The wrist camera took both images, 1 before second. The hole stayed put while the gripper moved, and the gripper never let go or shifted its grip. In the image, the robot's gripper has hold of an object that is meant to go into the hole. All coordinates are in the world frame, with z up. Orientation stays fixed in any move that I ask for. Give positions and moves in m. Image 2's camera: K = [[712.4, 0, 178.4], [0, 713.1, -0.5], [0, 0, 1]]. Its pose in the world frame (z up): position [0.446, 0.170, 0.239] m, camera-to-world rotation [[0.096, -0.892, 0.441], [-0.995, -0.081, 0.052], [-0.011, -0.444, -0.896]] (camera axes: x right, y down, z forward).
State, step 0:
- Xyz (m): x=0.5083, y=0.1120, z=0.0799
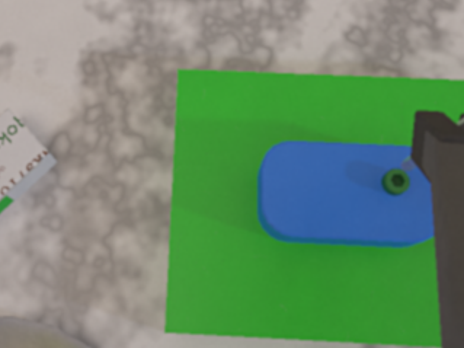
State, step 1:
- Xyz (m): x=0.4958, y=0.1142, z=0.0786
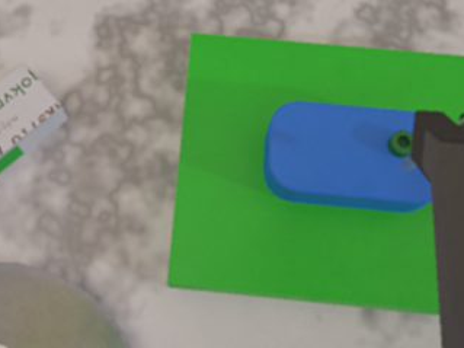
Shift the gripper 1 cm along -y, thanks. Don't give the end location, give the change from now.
x=0.0000, y=-0.0100, z=0.0000
